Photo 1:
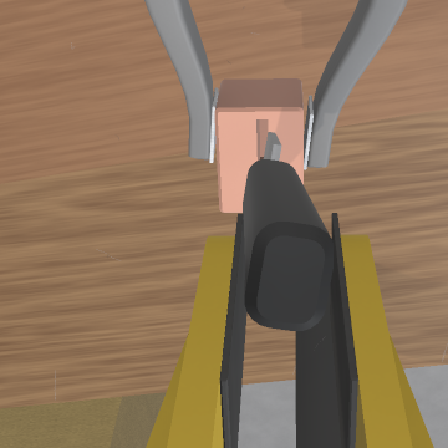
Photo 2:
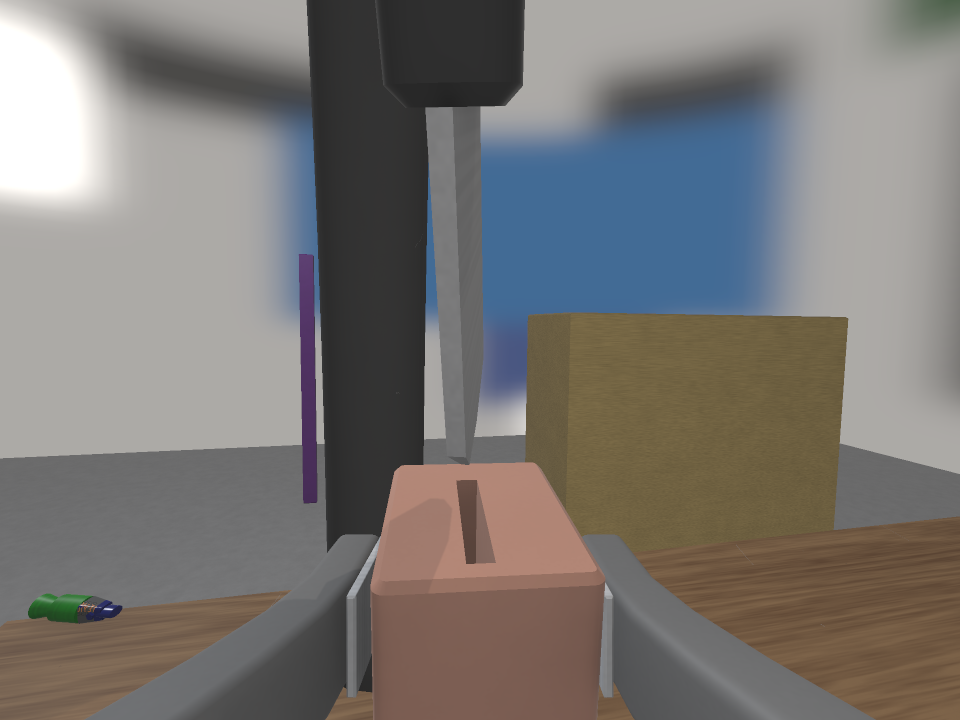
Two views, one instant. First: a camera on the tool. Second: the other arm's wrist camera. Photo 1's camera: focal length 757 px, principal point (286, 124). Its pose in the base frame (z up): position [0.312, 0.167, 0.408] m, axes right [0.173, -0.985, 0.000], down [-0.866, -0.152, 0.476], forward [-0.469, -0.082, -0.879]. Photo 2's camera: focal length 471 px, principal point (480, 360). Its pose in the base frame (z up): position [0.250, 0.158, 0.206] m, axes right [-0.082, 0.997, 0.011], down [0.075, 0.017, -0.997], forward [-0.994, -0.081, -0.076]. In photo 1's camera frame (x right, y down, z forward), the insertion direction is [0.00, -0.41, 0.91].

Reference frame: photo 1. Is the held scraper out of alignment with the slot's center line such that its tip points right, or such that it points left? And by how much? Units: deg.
Left, 2°
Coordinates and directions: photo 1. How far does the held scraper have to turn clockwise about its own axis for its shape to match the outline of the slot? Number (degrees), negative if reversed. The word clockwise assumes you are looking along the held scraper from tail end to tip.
-11
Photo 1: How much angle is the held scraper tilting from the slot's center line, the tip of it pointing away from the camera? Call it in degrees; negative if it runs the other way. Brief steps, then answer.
If it were straight, the held scraper would be seen about 28° from end-on
It's seen about 8° from end-on
Its tail end leans 28 - 8 = 20° toward the camera, so its tip points away from the camera
Final answer: 20
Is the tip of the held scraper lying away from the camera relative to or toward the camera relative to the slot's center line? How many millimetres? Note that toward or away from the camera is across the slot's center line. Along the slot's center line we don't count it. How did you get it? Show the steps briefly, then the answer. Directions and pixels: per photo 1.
Photo 1: tip at (264, 168), slot at (262, 156)
Photo 2: tip at (469, 441), slot at (472, 514)
Let g be the gap along the axis, d the offset away from photo 1's camera, and s the offset to the right in photo 1
s ≈ 0.6 mm
In photo 1 it looks 4.3 mm out along the axis: 0.45 g + 0.89 d = 4.3
In photo 2 it looks 11.0 mm out along the axis: 0.89 g + 0.45 d - 0.01 s = 11.0
Solving: g = 13.3 mm, d = -1.9 mm
Final answer: Toward, 1.9 mm
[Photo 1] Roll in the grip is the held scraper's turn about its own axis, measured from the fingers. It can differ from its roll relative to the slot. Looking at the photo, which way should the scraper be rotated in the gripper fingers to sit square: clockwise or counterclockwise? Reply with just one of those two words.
counterclockwise
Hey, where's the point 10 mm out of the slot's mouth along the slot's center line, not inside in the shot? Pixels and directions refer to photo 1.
(262, 168)
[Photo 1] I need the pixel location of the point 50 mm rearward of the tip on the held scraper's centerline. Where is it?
(270, 193)
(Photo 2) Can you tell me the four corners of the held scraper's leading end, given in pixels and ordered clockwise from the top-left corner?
(469, 420), (476, 420), (469, 464), (461, 464)
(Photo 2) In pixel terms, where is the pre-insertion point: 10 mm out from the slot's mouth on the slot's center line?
(473, 456)
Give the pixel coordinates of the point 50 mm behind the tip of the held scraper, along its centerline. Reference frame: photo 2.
(457, 71)
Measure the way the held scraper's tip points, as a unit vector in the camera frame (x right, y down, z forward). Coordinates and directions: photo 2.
[0.02, 0.88, 0.48]
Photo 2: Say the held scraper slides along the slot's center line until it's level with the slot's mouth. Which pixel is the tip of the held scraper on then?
(468, 519)
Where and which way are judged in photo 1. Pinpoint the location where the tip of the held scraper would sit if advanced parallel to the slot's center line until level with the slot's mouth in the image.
(265, 151)
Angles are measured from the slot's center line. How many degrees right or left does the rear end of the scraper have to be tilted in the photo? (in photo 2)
2° right.
